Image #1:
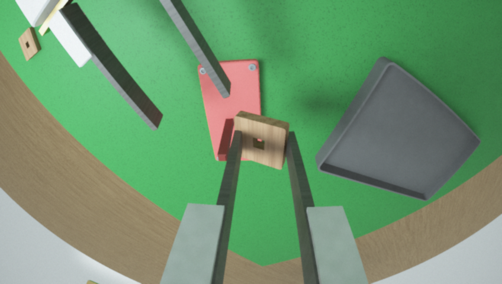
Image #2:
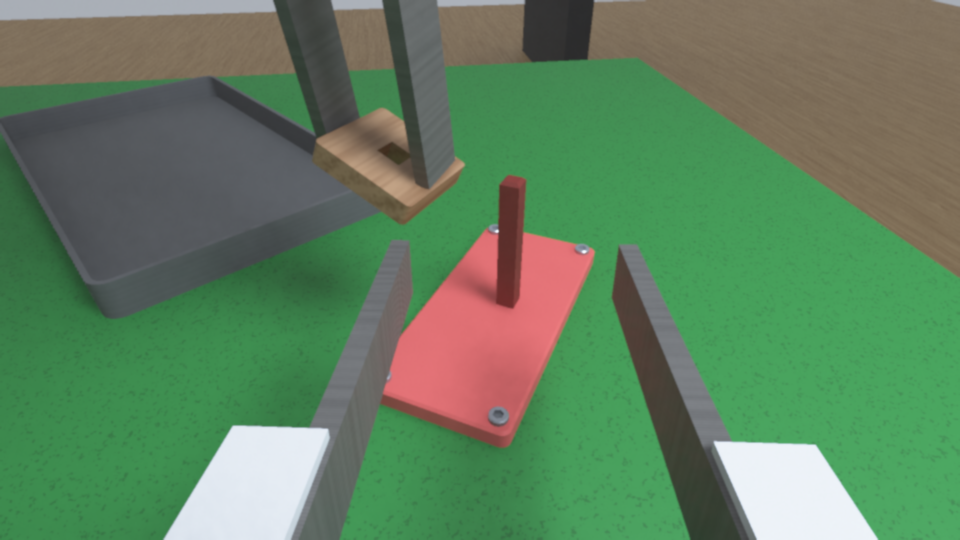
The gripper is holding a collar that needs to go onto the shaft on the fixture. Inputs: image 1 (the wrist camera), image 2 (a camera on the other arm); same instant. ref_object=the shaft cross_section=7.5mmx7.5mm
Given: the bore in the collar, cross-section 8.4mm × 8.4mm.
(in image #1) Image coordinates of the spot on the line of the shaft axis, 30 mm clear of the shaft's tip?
(216, 187)
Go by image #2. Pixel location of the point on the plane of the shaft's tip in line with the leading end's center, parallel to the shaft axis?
(390, 193)
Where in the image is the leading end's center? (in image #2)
(388, 172)
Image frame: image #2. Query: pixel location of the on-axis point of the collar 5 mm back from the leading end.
(392, 160)
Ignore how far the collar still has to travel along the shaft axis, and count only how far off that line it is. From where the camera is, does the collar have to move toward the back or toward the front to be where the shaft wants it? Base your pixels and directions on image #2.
back
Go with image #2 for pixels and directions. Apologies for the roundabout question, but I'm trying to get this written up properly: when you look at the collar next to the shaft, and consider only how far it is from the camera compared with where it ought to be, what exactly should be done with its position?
Move it farther from the camera
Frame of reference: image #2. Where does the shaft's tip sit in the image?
(513, 178)
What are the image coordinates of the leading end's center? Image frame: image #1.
(263, 137)
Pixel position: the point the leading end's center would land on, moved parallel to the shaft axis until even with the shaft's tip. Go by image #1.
(263, 130)
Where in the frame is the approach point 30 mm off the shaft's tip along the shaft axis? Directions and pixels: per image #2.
(516, 93)
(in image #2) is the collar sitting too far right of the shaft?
no
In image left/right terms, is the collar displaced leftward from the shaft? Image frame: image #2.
Yes
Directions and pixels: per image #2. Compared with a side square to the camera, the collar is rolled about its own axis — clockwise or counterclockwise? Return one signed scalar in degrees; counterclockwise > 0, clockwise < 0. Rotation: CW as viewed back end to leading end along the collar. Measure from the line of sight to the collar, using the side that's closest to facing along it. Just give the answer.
-23.8
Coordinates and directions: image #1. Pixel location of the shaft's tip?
(222, 158)
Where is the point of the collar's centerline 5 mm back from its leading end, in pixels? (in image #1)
(260, 141)
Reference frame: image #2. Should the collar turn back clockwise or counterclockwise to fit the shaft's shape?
counterclockwise
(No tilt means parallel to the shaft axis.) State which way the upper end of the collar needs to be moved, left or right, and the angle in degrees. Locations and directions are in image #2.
Left, 21.7 degrees
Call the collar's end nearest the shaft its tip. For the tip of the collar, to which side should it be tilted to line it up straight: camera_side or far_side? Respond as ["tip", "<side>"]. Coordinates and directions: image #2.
["tip", "camera_side"]
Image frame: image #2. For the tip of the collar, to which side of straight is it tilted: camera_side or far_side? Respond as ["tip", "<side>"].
["tip", "far_side"]
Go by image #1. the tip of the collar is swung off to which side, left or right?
right
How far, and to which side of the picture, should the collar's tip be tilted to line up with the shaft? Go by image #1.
23.6° to the left
